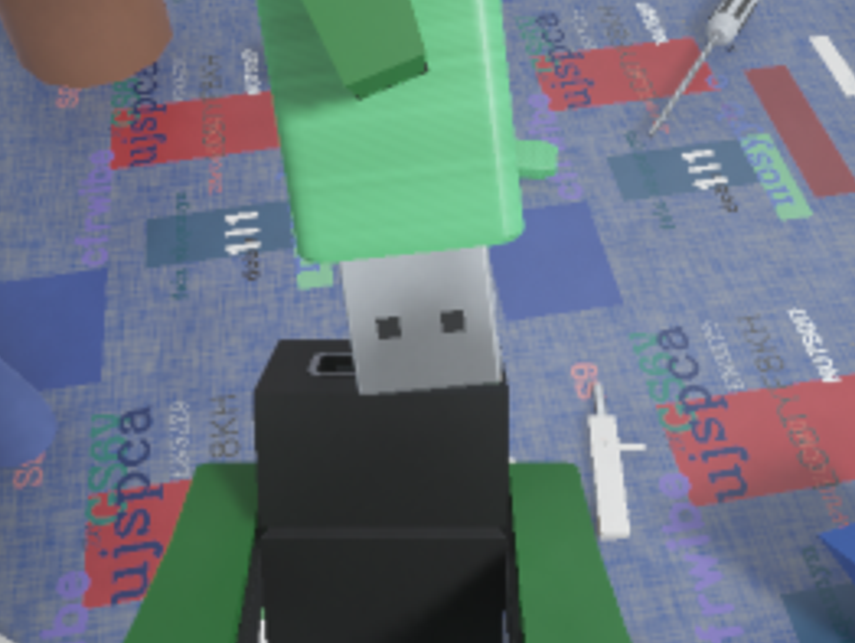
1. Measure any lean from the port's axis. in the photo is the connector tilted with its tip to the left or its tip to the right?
right
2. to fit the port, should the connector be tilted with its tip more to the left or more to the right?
left
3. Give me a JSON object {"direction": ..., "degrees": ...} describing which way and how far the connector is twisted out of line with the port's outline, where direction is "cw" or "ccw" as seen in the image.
{"direction": "cw", "degrees": 4}
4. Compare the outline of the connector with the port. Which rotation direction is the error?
Clockwise
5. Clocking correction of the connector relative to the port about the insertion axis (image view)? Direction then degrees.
CCW 4 deg
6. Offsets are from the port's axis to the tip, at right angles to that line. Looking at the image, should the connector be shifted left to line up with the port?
Yes
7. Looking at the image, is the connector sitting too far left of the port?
No
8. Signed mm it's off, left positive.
-4 mm
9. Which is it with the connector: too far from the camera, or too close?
Too close to the camera, 10 mm.
